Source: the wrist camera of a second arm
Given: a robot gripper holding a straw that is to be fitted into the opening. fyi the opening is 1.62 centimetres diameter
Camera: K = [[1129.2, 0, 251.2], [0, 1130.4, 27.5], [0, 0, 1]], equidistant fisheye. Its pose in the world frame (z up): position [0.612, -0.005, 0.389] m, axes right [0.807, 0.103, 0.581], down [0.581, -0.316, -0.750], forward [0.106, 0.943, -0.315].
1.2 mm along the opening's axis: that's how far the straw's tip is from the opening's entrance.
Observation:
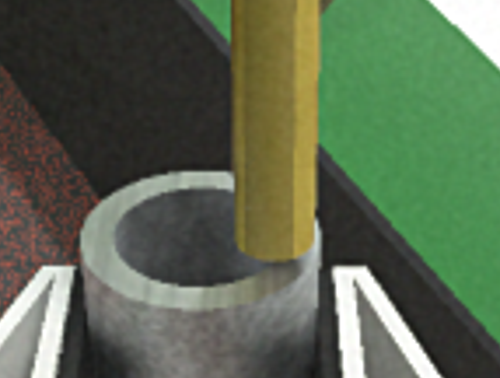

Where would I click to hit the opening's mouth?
(200, 234)
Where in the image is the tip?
(274, 237)
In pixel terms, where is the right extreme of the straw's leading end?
(314, 236)
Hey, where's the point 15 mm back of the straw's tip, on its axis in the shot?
(275, 91)
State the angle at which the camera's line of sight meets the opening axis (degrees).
55 degrees
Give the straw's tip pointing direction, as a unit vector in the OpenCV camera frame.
[0.01, 0.91, 0.42]
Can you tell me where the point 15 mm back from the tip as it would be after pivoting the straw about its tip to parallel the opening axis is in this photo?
(276, 91)
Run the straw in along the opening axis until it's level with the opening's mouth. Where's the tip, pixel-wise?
(274, 248)
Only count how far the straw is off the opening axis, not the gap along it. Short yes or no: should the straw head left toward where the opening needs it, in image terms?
Yes
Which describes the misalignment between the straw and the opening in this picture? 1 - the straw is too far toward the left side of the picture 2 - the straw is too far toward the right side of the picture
2
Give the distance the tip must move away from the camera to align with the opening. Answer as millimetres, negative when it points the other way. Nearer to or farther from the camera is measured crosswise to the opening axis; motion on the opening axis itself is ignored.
2.3
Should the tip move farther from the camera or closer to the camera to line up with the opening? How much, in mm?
farther, 2.3 mm
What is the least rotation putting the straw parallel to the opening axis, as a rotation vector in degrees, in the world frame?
[0, 0, 0]
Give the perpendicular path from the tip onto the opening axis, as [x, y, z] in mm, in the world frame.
[-5.9, 1.5, -3.9]
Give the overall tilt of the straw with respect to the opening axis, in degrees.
1 degree
